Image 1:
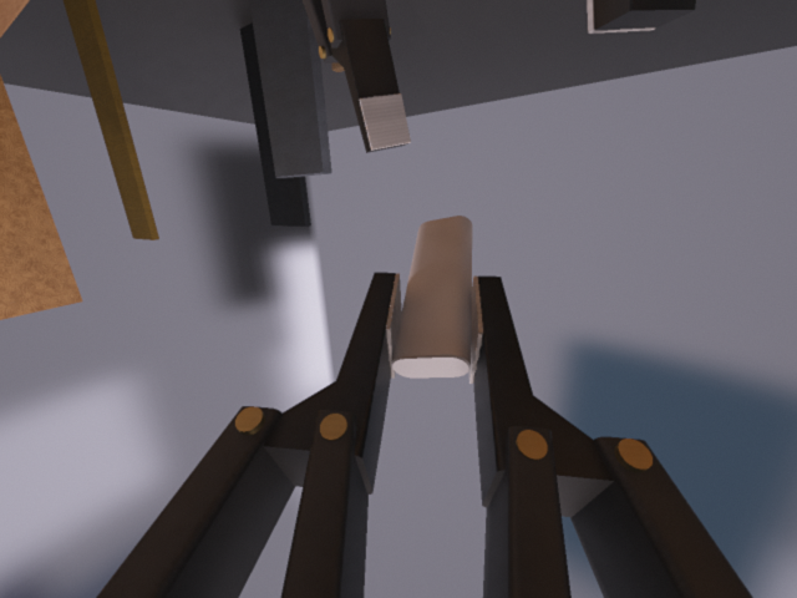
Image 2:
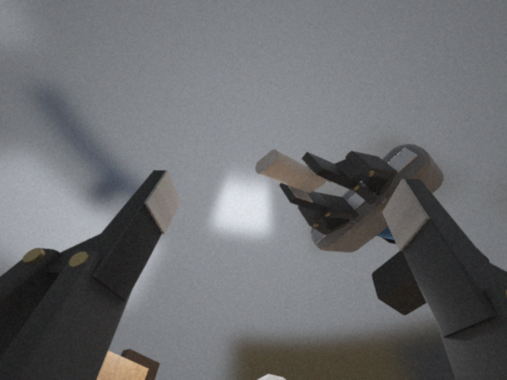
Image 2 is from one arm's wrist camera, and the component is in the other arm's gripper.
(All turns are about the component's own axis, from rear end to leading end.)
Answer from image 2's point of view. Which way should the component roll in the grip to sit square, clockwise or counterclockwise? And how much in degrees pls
Counterclockwise, 15 deg
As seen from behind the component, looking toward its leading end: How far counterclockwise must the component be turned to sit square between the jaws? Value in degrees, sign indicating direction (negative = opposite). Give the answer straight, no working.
-15
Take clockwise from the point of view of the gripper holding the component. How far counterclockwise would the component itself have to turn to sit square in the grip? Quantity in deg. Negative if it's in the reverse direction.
-15
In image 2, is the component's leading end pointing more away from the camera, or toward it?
Toward
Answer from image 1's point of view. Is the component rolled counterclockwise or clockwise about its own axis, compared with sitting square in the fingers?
Counterclockwise
